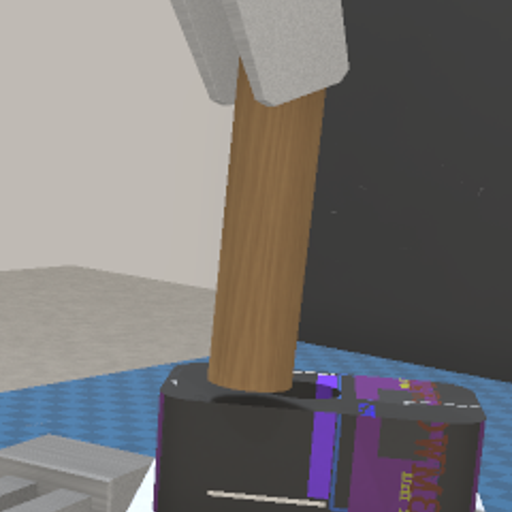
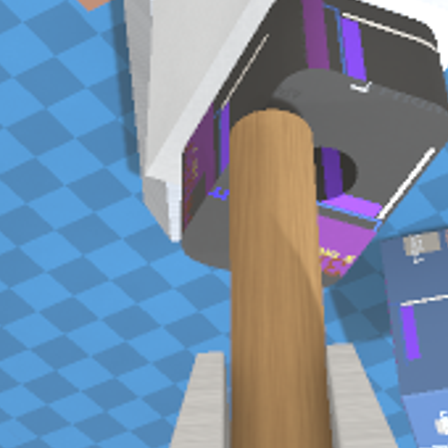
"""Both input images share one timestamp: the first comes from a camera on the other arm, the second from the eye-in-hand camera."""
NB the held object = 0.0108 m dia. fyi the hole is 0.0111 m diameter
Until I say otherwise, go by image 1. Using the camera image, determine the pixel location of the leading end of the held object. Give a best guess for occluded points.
(249, 382)

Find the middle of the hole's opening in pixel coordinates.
(300, 389)

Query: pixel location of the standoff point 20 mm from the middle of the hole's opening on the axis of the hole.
(313, 242)

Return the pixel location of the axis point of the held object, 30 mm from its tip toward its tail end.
(274, 145)

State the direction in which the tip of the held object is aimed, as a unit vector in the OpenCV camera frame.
[-0.08, 0.97, 0.22]

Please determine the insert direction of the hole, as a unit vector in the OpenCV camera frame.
[-0.05, 0.97, 0.22]

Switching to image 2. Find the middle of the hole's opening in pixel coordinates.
(317, 174)

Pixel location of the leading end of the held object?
(271, 138)

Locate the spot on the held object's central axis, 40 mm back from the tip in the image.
(280, 419)

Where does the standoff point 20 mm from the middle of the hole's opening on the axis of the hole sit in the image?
(328, 296)

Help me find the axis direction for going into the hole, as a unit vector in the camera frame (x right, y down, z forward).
[-0.02, -0.60, 0.80]

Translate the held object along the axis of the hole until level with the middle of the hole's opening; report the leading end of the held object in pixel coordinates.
(270, 123)

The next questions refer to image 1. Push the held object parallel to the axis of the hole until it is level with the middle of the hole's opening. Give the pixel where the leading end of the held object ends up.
(247, 402)

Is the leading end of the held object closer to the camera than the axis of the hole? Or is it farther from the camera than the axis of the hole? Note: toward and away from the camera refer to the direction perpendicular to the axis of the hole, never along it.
closer

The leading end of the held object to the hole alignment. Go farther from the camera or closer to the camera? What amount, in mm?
farther, 10.0 mm

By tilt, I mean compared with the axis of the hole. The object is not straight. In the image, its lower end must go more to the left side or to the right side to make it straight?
right

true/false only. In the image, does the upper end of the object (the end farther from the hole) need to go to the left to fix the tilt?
true

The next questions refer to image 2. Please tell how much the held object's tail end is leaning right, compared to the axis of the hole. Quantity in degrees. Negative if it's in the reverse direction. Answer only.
-1

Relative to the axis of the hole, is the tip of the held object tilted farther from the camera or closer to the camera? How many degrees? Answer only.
closer, 1°

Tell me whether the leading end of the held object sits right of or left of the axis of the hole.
left

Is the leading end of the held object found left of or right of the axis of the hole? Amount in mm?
left, 5.8 mm
